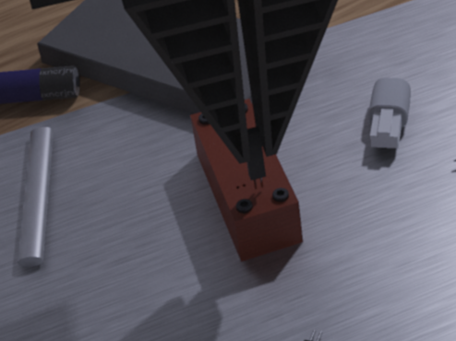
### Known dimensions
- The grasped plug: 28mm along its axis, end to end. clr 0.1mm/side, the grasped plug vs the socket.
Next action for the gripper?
Tilt the grasped plug's upper end 5 degrees toward the viewer, pivoting on its tip. Roll it 3 degrees anticlockwise, as seen from its upper end. Move the grasped plug 6.8 mm to the left and 3.9 mm away from the viewer. Then push it straight in.
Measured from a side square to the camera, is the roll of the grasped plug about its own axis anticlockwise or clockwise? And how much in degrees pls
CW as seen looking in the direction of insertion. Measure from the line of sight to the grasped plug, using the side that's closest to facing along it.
Unclear from this view: probably between 15 degrees clockwise and 21 degrees anticlockwise. I'd look again from closer, or from another side.
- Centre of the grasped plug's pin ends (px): (259,187)
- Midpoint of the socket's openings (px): (240,186)
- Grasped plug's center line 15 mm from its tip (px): (254,157)
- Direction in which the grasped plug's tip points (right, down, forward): [0.06, 0.84, 0.54]
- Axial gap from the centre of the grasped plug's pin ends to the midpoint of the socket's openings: 1.7 mm
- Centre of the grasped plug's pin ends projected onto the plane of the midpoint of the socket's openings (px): (259,190)
